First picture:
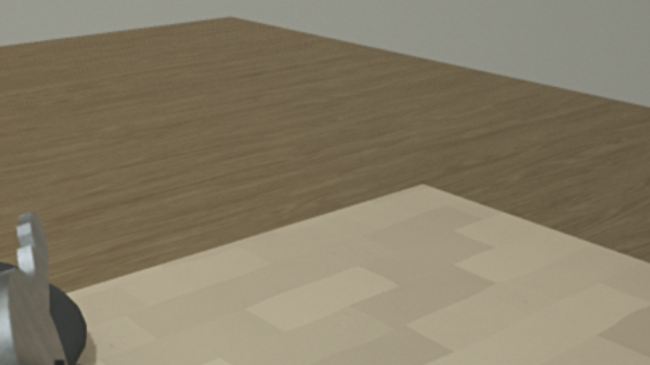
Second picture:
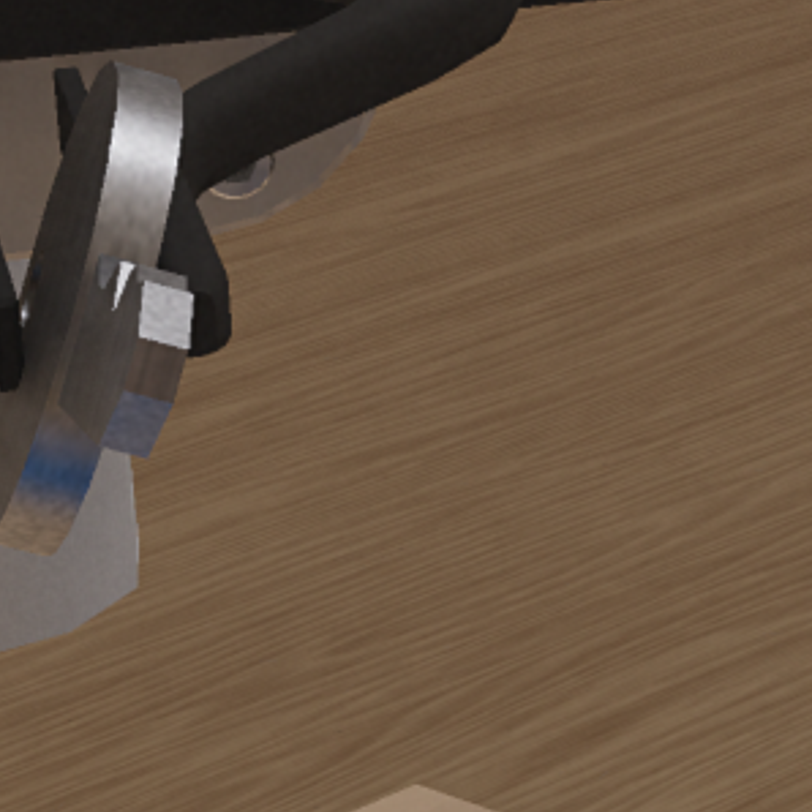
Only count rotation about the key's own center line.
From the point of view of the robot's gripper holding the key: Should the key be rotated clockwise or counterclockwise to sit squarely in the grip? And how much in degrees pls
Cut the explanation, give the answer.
clockwise, 22°

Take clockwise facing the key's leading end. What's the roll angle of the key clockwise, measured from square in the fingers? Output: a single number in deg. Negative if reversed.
22

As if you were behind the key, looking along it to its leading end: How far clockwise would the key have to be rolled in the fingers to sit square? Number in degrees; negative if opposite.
22

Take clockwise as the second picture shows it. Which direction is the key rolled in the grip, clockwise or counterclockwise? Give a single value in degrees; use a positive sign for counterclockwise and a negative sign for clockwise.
-22
